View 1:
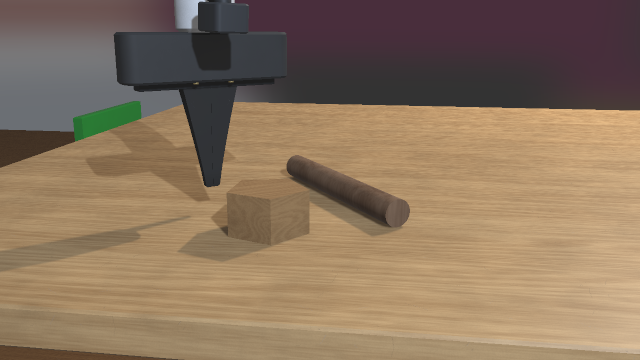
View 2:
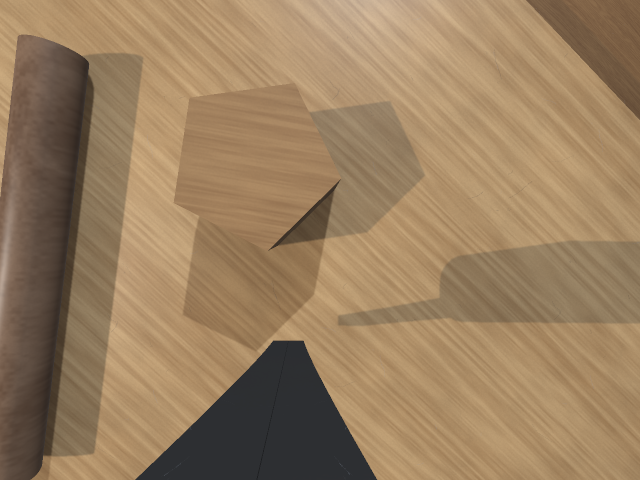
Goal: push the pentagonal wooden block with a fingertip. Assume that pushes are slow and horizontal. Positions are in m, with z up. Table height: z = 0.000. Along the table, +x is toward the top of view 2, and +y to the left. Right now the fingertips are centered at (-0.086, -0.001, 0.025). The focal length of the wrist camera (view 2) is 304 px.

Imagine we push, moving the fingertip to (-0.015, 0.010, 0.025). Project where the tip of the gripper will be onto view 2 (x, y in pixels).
(262, 190)

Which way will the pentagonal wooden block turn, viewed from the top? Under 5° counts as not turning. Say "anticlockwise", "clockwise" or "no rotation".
no rotation

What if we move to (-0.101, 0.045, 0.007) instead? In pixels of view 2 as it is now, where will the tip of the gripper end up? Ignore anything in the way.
(202, 361)

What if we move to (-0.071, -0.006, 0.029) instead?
(297, 315)

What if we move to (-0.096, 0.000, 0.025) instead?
(285, 365)

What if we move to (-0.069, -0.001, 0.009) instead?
(290, 300)

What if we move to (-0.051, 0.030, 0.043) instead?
(205, 275)

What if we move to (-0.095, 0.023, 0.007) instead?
(245, 348)
